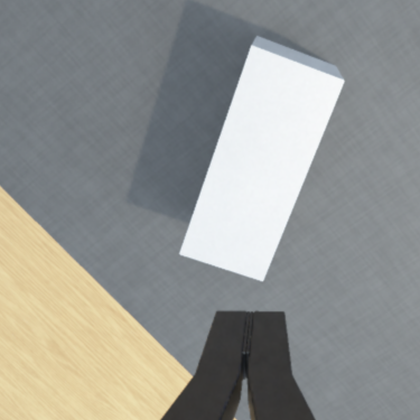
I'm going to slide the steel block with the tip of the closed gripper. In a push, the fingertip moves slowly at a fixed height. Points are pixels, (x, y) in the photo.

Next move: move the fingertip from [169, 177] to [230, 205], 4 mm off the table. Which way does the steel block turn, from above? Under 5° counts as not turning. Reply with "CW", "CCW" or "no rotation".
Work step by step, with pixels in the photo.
In the photo, it goes mostly right.
The center of mass is at [259, 157]. Projected to the push's height, it's at [261, 147].
The push's line passes below the center of mass.
Pushing right, below the center of mass, turns it counterclockwise.
Answer: CCW
